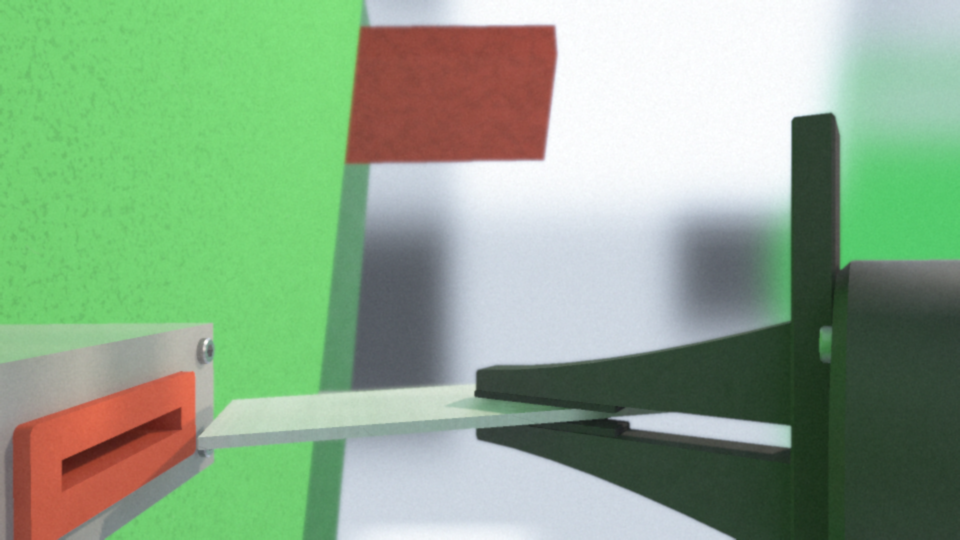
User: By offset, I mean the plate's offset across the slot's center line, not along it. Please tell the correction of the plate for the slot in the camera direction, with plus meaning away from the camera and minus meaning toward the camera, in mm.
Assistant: -18.9 mm
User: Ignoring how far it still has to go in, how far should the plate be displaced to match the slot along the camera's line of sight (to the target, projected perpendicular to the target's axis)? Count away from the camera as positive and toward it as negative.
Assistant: -18.9 mm
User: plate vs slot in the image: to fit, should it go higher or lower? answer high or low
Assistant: low
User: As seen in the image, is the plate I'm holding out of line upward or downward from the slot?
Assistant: upward
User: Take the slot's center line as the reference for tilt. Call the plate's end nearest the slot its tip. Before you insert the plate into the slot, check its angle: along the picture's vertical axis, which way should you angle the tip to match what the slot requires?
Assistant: Up
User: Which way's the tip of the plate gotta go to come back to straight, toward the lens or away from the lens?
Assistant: Away
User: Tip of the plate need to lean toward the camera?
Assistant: No
